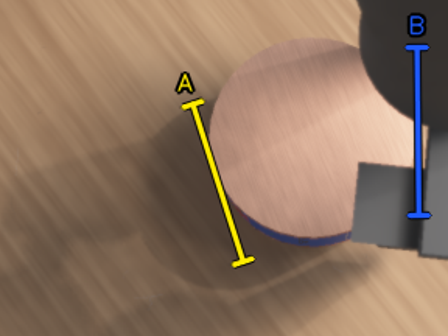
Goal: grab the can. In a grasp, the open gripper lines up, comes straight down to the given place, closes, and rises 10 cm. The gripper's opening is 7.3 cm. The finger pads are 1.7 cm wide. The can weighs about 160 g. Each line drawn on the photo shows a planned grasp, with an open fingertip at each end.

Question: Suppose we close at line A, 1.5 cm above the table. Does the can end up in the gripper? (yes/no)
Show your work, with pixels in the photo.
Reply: Open fingertips: [192, 104] and [243, 261]
Way in: clear.
The fingers overlap it by 2.0 cm from their tips.
They meet a corner or a slope.
That's too steep for friction to hold.
Answer: no
